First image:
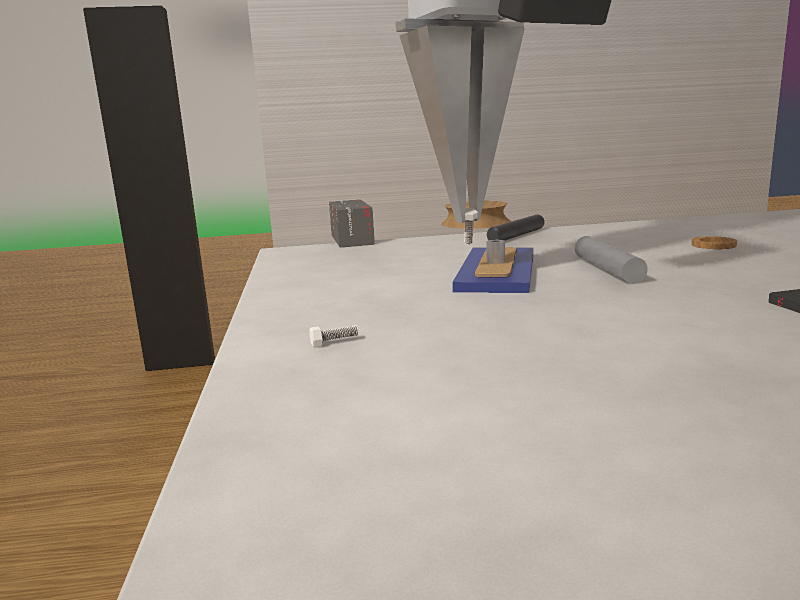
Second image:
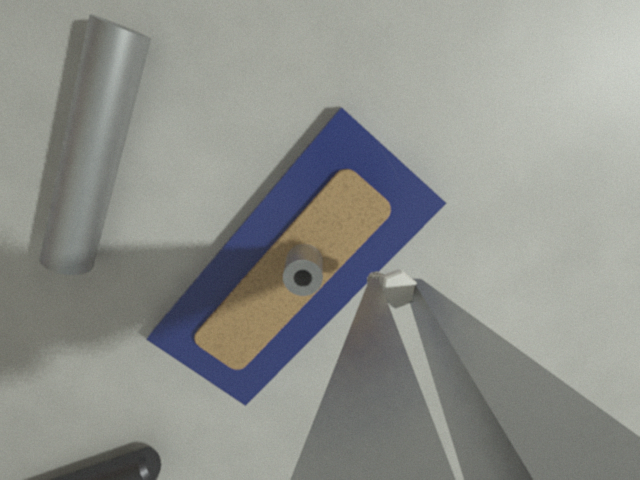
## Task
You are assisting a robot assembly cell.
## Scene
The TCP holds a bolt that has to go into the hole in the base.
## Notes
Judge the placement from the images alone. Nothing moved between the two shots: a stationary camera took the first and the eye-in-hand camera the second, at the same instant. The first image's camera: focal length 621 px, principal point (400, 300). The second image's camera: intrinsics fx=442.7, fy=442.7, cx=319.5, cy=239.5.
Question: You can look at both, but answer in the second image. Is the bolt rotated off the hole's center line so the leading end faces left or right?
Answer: left
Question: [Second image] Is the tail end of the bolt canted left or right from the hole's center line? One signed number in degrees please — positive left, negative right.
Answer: -10
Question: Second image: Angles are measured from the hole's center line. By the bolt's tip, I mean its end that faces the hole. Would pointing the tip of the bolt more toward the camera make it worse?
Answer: No
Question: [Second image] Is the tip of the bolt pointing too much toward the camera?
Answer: No
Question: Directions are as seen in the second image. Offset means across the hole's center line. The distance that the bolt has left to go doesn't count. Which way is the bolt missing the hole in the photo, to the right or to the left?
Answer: It's missing it to the right.
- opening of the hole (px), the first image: (495, 241)
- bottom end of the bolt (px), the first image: (468, 242)
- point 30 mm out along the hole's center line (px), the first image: (495, 200)
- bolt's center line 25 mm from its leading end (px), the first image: (469, 211)
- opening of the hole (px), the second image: (302, 278)
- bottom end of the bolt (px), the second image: (375, 280)
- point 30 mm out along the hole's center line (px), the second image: (298, 324)
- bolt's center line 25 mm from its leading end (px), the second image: (399, 289)
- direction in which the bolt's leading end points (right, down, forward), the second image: [-0.14, -0.01, 0.99]
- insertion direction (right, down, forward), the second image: [0.00, -0.34, 0.94]
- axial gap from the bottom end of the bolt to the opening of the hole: 2.5 mm
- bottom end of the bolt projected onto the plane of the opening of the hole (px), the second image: (374, 277)
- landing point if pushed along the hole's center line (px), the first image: (468, 245)
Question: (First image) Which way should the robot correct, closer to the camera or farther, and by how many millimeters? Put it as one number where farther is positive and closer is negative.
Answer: +14.1 mm
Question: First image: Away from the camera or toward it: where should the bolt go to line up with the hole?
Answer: Away from it
